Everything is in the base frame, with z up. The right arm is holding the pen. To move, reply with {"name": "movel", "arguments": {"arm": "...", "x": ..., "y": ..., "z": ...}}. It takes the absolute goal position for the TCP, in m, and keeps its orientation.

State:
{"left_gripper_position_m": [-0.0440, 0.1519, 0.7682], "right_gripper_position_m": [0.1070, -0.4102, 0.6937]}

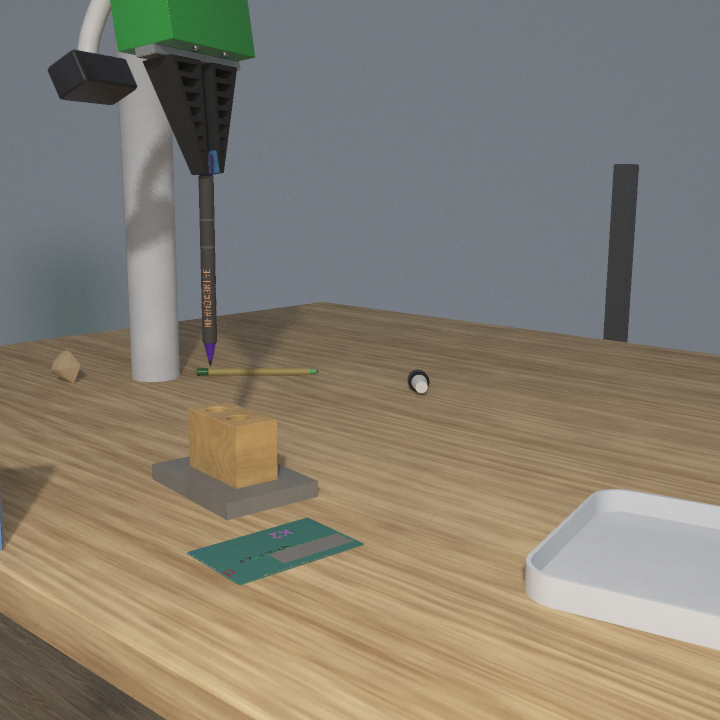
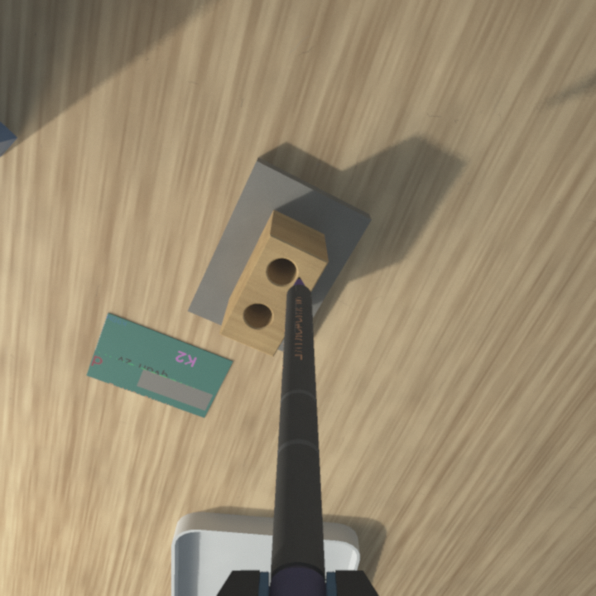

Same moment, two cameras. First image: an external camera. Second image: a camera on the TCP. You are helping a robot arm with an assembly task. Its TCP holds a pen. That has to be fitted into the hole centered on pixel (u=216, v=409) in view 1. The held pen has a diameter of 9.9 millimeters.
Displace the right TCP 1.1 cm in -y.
{"name": "movel", "arguments": {"arm": "right", "x": 0.1070, "y": -0.4212, "z": 0.6937}}
